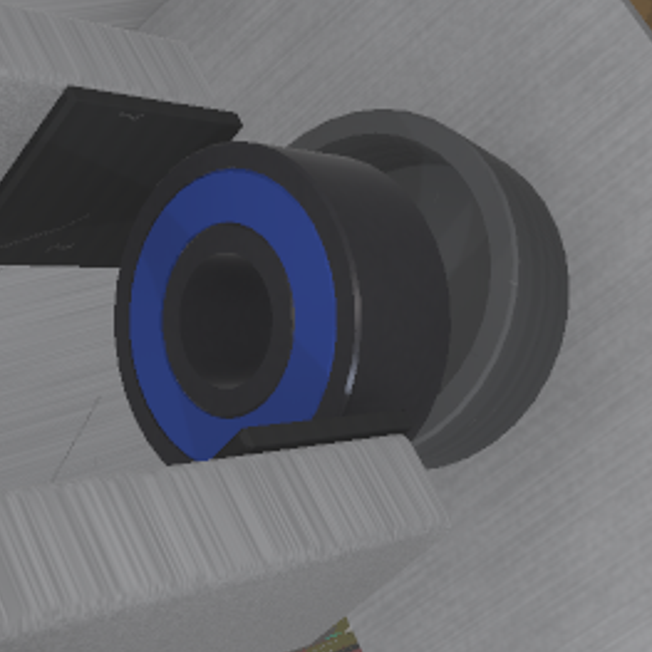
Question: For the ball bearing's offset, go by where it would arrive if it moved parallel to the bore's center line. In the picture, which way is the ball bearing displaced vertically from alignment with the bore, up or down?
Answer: Down

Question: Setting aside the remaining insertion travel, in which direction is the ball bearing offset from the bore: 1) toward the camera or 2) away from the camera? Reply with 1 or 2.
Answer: 1

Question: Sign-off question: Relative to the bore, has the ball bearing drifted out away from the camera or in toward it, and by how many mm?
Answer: In toward the camera, 4.7 mm

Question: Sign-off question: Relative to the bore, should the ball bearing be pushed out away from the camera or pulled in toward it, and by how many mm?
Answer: Out away from the camera, 4.7 mm

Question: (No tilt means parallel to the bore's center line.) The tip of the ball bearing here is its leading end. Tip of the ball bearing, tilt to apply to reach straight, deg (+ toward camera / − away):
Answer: -6°

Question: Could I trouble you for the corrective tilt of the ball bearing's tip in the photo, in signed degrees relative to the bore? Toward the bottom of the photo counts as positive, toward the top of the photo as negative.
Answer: +11°

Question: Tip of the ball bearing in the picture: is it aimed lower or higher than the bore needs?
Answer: higher
